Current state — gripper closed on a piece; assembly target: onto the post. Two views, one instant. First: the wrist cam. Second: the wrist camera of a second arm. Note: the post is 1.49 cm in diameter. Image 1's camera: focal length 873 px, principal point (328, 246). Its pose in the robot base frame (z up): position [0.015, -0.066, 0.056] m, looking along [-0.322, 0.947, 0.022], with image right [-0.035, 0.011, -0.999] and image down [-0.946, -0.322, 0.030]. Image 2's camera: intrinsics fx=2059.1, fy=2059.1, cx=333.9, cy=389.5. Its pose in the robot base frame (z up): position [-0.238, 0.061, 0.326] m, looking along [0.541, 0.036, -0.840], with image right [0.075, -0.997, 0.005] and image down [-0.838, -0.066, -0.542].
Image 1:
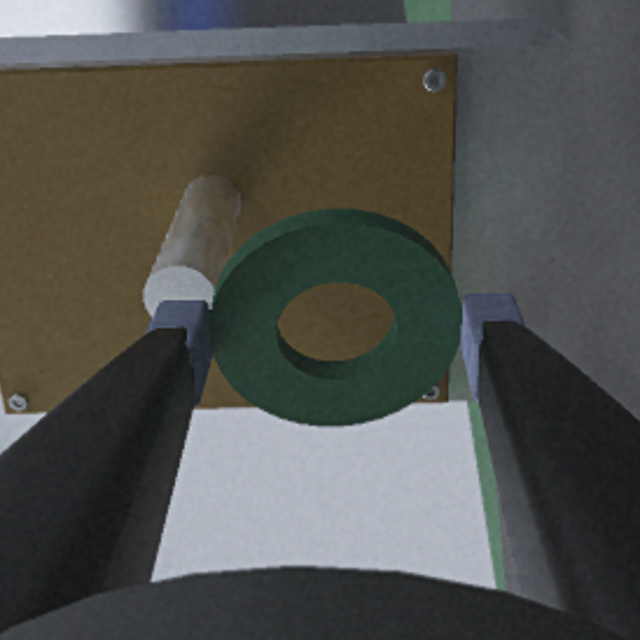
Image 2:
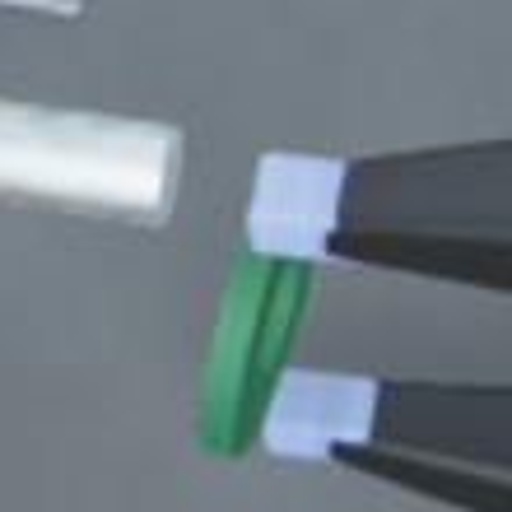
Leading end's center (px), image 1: (335, 315)
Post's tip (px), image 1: (179, 298)
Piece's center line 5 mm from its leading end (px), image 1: (336, 330)
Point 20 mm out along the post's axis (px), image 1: (162, 350)
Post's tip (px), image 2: (170, 176)
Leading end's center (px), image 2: (246, 307)
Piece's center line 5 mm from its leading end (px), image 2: (276, 315)
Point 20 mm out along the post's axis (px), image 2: (304, 196)
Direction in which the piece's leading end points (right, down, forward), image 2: [-0.96, -0.28, 0.11]
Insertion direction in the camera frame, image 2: [-0.98, -0.16, 0.09]
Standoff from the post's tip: 1.02 cm
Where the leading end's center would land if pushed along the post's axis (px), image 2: (183, 297)
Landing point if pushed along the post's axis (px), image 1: (335, 290)
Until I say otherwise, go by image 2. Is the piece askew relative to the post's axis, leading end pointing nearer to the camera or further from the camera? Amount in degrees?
Further, 1°
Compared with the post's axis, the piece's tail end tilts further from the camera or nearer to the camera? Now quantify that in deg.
Nearer, 1°
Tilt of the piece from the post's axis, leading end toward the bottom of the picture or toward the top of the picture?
Up
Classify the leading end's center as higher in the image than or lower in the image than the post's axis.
Lower
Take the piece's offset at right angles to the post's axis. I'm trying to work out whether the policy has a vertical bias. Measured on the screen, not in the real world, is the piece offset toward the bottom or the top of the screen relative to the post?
Bottom
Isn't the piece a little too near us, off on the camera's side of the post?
No
